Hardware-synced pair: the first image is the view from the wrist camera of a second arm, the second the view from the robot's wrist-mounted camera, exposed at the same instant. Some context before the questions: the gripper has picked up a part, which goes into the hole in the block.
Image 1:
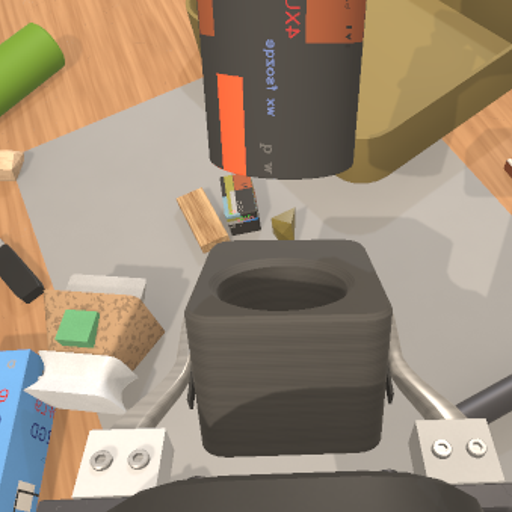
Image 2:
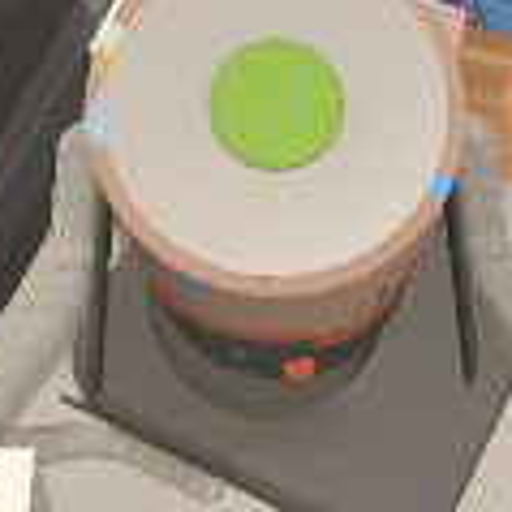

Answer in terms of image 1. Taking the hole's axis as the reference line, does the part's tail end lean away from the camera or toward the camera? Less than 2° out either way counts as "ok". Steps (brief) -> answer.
If it were straight, the part would be seen about 82° from end-on
It's seen about 76° from end-on
Its tail end leans 82 - 76 = 6° toward the camera, so its tip points away from the camera
Final answer: toward
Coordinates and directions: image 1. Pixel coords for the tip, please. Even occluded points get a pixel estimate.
[282, 160]
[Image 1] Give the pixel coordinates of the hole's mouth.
[282, 280]
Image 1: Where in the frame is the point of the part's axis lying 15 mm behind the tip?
[282, 86]
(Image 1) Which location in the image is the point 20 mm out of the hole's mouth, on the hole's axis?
[280, 204]
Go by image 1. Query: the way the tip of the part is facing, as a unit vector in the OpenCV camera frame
[-0.04, 0.81, 0.59]
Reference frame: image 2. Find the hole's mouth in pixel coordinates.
[276, 292]
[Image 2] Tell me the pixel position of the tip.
[280, 252]
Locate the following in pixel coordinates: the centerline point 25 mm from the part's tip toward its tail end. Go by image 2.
[279, 206]
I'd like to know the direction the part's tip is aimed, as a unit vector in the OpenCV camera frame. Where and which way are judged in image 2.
[-0.04, 0.17, 0.98]
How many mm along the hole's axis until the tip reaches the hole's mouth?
30.5 mm
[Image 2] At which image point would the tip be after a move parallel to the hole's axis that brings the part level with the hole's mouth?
[260, 289]
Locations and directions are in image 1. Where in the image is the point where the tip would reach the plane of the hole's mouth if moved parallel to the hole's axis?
[285, 284]
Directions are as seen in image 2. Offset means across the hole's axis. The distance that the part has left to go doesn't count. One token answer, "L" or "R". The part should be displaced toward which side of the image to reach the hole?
R
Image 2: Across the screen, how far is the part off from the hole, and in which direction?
2.4 mm to the left
